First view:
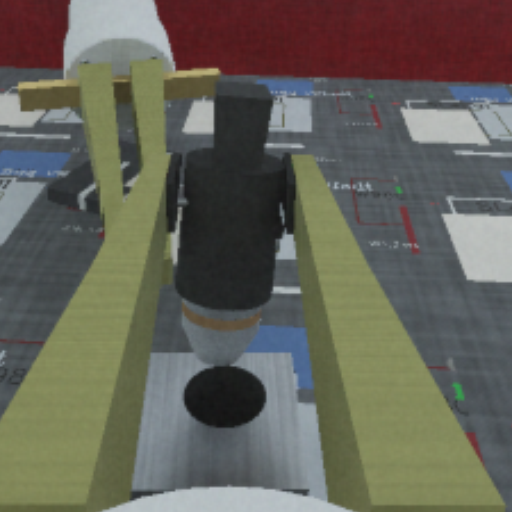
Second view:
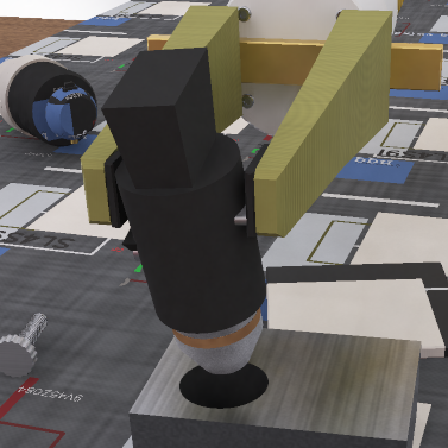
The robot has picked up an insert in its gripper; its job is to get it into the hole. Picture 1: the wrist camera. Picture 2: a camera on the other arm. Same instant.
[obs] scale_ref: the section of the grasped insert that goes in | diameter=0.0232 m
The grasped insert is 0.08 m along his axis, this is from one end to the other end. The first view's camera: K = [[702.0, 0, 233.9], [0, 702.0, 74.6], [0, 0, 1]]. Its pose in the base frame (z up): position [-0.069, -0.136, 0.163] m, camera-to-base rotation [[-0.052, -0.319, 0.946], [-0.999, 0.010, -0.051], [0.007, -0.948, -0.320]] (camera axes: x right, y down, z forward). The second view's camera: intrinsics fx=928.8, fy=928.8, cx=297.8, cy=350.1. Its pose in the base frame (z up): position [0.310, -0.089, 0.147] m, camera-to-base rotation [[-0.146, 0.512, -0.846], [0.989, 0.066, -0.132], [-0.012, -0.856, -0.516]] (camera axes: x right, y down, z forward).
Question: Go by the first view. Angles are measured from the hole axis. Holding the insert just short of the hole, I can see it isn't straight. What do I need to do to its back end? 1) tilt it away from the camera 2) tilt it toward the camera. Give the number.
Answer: 2
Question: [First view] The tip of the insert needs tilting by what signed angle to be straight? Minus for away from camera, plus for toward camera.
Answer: -11°
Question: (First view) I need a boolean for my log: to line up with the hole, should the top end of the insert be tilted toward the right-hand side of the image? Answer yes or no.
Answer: no
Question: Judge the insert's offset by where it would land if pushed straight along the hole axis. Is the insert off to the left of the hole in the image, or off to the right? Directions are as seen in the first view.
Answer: It's off to the left.
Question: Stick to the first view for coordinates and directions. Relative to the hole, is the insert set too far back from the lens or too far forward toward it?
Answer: Too far back from the lens, 4.3 mm.
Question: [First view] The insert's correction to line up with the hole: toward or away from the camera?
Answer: Toward
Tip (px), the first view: (217, 353)
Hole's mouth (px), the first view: (224, 395)
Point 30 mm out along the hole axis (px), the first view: (225, 310)
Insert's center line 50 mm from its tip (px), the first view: (232, 192)
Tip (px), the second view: (225, 357)
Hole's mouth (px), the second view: (224, 383)
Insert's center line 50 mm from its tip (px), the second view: (186, 198)
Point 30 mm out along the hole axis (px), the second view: (217, 287)
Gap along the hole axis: 11.3 mm
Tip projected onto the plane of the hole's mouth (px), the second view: (228, 392)
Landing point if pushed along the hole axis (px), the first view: (217, 384)
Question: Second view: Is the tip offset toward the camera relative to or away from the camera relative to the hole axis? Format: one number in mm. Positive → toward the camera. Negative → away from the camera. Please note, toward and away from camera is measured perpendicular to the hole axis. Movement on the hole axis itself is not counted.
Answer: +4.8
